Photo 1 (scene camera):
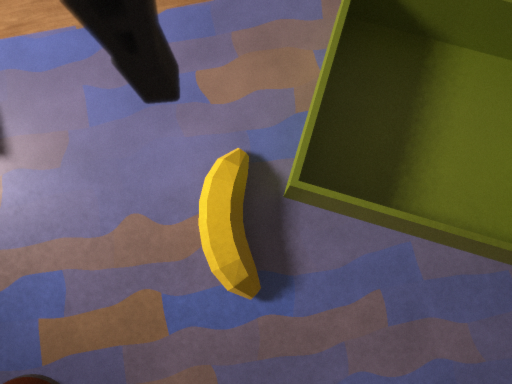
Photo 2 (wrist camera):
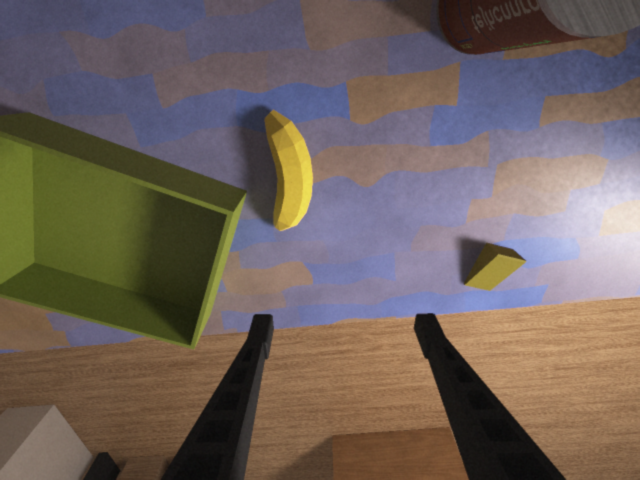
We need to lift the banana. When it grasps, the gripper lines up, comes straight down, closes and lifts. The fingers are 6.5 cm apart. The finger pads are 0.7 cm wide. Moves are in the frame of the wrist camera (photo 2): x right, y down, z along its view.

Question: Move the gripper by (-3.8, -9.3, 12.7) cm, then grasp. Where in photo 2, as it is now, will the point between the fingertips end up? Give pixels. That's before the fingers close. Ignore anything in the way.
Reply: (288, 175)

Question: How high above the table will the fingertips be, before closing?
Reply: 1.0 cm

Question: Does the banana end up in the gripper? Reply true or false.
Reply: true

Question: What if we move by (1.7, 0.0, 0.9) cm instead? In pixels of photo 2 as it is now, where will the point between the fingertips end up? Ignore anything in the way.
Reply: (377, 316)

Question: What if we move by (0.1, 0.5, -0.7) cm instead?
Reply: (347, 336)

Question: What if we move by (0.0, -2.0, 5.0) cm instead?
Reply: (337, 268)

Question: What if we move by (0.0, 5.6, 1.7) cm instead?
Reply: (341, 422)
